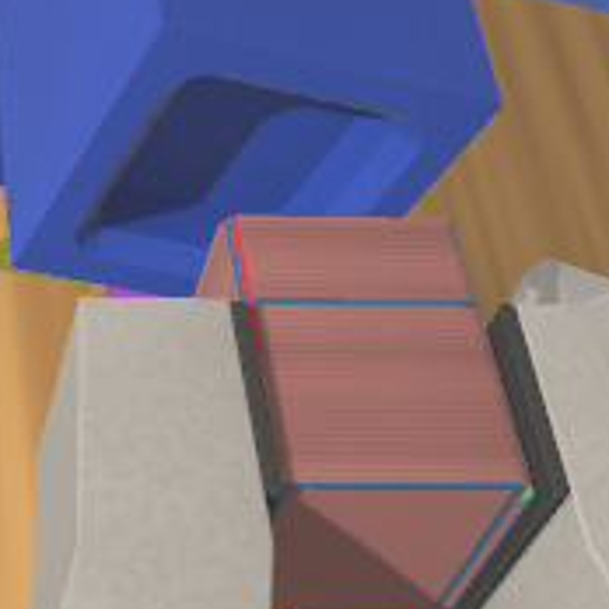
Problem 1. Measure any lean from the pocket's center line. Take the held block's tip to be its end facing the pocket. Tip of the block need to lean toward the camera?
Yes

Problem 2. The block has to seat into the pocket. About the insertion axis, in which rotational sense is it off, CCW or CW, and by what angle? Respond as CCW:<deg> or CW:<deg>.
CCW:14.2

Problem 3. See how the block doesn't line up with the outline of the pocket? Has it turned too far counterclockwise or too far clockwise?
counterclockwise

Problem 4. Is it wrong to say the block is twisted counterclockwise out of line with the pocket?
No

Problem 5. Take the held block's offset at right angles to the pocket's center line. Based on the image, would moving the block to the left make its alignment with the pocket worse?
No

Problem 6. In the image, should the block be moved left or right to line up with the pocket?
Left
